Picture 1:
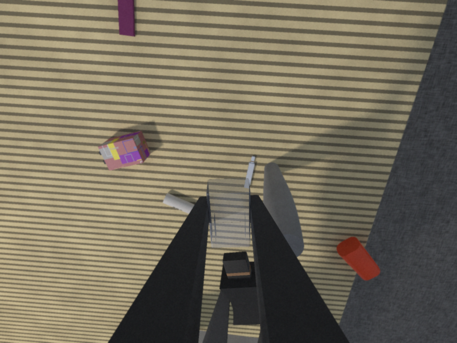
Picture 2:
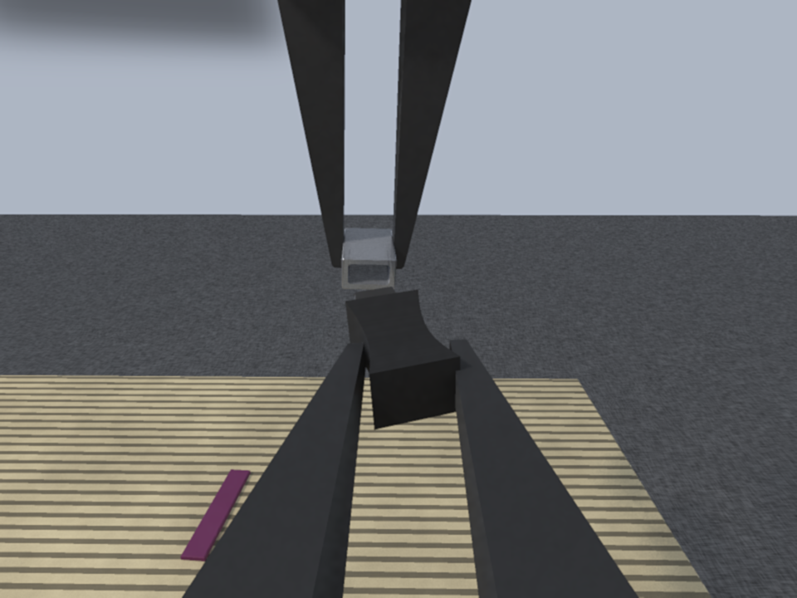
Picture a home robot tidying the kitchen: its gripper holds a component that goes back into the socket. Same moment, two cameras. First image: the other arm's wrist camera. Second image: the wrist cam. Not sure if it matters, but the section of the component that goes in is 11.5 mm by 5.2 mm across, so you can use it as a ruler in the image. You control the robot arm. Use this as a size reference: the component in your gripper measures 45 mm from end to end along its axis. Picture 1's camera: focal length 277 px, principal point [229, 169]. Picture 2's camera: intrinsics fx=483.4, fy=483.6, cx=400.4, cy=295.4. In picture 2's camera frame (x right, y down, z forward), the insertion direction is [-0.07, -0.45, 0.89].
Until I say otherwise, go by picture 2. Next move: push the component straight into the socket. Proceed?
No. Swing the component's rear end 10° to the left, pivoting on its leading end. Twist it 6° clockwise, as seen from its rear end. Shift the component 1 mm to the left and 1 mm nearer to the camera. Then guide it straight in.
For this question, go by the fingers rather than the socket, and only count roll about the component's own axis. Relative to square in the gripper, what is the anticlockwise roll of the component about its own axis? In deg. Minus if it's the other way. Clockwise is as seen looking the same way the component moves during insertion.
0
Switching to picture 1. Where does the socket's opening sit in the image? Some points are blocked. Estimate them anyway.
[230, 239]
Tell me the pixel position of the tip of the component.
[234, 256]
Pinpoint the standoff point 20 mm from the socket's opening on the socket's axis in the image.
[232, 269]
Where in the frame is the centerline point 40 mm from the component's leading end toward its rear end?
[249, 306]
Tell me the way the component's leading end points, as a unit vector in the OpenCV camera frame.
[-0.22, -0.84, -0.50]
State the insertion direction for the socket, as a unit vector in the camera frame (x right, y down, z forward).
[-0.04, -0.86, -0.50]
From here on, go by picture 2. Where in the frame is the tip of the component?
[373, 296]
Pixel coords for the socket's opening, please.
[368, 274]
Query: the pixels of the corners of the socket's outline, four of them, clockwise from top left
[347, 264], [390, 265], [389, 284], [347, 284]
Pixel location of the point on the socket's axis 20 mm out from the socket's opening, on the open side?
[369, 304]
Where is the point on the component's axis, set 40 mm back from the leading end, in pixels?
[410, 379]
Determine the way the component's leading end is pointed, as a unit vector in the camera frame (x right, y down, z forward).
[-0.25, -0.46, 0.85]
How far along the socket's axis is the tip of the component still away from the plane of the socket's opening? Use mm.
12 mm
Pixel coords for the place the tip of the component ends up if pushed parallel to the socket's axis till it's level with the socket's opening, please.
[373, 278]
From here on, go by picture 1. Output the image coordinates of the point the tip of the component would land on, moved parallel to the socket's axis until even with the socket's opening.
[233, 236]
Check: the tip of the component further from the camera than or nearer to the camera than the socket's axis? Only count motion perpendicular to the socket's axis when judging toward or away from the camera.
Further
